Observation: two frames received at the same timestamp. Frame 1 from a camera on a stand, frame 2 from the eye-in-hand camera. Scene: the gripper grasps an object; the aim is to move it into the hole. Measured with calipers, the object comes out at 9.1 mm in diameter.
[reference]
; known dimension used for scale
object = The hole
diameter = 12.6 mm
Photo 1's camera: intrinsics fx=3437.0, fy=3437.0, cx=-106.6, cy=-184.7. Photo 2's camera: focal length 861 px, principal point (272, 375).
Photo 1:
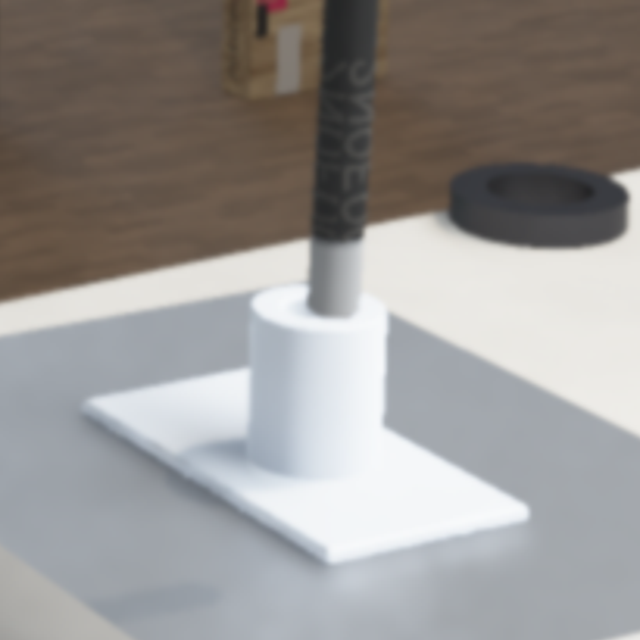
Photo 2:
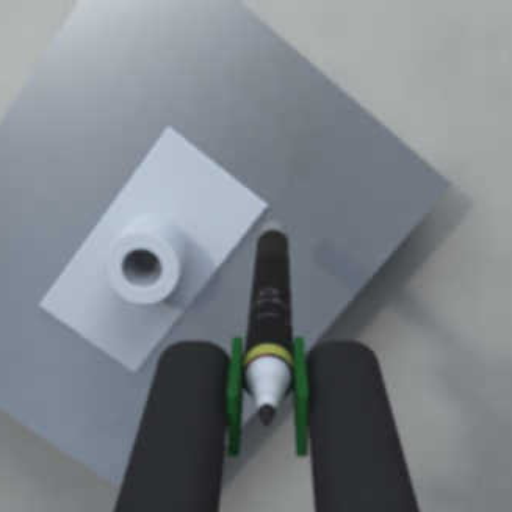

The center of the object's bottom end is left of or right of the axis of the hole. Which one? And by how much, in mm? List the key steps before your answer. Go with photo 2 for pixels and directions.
Leading end at (273, 235), hole at (141, 269)
Gap along the axis ≈ 14.2 mm
Pushed straight in, it lands at (273, 225)
Its miss has a component of 132.6 px right
Scale that way ≈ 3.15 px/mm
Offset = 132.6 / 3.15 = 42.1 mm
So: right, 42.1 mm
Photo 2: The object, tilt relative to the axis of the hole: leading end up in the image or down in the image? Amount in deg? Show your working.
Leading end at (273, 235)
50 mm back along its center line: (271, 276)
If it were straight, that would be at (273, 281)
The difference has a component of 4.3 px up in the image
At about 3.96 px/mm, that's 4.3 / 3.96 = 1.1 mm
Its tail end leans asin(1.1 / 50) = 1° that way, so its leading end points down in the image
So: down, 1 degree
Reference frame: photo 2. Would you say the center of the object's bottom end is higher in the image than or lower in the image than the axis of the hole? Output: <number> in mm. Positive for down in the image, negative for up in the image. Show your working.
Leading end at (273, 235), hole at (141, 269)
Gap along the axis ≈ 14.2 mm
Pushed straight in, it lands at (273, 225)
Its miss has a component of 44.0 px up in the image
Scale that way ≈ 3.1 px/mm
Offset = 44.0 / 3.1 = 14.2 mm
So: -14.2
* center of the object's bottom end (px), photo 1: (332, 313)
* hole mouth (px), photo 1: (318, 306)
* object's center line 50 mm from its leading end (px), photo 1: (350, 22)
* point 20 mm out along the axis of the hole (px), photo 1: (321, 199)
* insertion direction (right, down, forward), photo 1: [-0.01, 0.98, 0.19]
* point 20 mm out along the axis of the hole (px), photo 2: (132, 286)
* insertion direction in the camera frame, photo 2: [0.00, -0.38, 0.93]
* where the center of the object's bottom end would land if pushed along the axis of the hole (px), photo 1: (329, 394)
